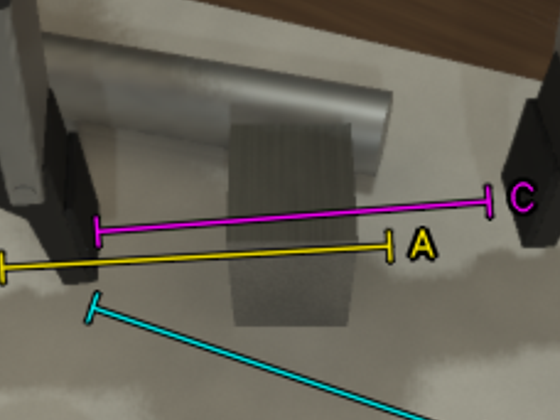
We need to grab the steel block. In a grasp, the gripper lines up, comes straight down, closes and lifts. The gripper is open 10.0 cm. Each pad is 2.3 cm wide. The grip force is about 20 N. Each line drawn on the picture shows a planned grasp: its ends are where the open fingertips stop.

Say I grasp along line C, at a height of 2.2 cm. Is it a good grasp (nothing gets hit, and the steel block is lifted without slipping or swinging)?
Yes
